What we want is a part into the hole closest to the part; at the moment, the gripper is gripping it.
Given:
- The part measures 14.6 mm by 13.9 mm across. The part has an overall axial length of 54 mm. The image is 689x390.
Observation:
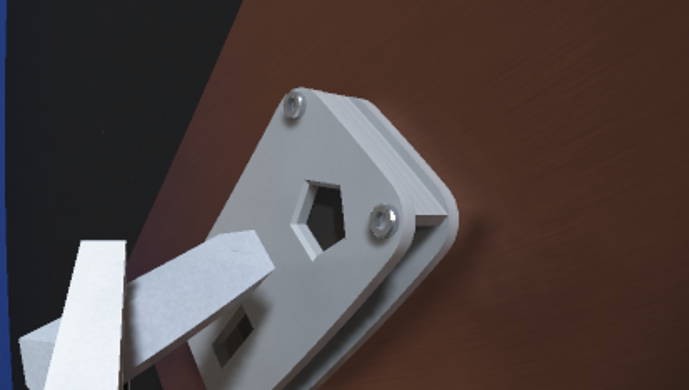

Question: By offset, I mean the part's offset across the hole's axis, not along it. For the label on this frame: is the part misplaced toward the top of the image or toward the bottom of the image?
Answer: Bottom

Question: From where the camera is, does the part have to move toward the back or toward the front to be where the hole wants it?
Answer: front

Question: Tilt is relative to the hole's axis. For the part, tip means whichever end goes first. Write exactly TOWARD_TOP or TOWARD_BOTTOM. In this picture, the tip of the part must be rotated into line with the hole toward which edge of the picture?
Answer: TOWARD_BOTTOM

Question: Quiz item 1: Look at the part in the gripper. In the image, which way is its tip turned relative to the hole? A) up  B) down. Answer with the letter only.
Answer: A

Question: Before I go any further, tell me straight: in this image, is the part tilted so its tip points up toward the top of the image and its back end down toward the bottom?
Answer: Yes

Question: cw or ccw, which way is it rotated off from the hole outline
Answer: ccw

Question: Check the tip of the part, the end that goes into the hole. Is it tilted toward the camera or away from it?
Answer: Away from it
